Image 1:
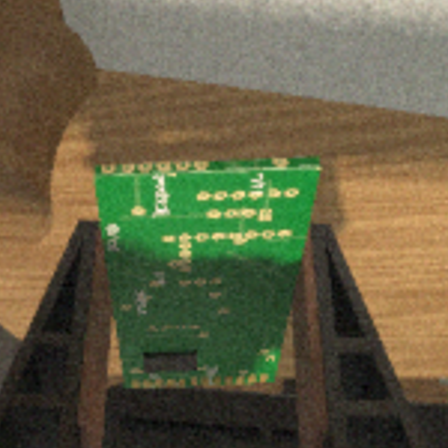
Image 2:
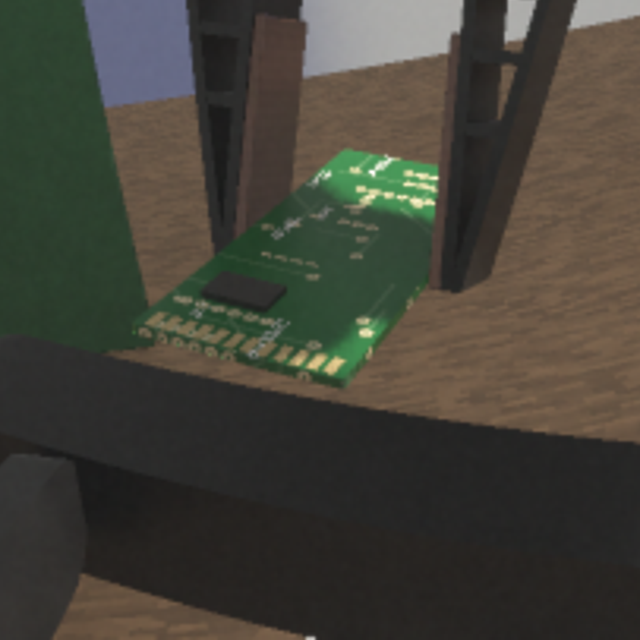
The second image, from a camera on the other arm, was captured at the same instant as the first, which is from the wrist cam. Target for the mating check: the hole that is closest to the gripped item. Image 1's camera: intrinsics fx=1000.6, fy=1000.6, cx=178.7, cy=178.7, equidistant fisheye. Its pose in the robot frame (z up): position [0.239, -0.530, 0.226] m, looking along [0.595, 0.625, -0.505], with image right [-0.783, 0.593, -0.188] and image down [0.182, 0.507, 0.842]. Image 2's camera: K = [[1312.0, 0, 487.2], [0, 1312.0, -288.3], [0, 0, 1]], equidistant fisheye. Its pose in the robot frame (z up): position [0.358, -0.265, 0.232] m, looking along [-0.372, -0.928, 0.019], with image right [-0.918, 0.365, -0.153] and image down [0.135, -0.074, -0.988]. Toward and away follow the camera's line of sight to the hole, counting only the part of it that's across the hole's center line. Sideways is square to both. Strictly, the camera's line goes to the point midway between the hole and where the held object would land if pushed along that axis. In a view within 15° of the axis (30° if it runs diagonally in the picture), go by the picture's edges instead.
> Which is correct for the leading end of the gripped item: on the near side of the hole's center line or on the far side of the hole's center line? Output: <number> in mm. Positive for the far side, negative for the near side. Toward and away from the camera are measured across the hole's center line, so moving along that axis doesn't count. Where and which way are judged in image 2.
3.4

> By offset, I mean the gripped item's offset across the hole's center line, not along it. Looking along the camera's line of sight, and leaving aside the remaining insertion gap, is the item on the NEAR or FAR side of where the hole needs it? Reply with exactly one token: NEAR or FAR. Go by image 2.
FAR

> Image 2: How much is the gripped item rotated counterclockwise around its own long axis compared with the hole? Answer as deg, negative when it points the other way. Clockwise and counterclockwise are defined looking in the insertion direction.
7

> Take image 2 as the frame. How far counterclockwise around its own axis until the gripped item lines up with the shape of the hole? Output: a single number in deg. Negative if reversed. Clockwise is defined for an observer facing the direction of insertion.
-7

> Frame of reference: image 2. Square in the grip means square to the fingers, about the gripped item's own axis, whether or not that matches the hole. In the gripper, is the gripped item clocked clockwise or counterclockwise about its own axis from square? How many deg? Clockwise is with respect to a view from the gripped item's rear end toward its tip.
counterclockwise, 4°

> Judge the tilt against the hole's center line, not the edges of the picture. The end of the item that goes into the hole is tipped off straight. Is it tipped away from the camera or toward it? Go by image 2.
toward

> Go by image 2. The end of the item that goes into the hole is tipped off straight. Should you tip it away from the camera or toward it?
away
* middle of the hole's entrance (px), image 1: [190, 428]
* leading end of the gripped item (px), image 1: [199, 381]
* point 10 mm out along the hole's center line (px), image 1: [193, 417]
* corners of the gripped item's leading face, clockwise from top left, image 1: [124, 380], [273, 373], [274, 382], [124, 389]
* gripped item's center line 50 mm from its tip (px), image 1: [204, 244]
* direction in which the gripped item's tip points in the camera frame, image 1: [0.00, 0.54, 0.84]
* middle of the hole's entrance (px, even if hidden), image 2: [139, 412]
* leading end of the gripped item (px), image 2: [234, 357]
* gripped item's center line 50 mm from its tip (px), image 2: [383, 208]
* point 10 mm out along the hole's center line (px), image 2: [188, 362]
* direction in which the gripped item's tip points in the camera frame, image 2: [-0.26, 0.00, -0.97]
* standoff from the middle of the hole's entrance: 18.7 mm
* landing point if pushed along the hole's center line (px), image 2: [148, 448]
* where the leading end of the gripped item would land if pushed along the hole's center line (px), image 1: [193, 405]
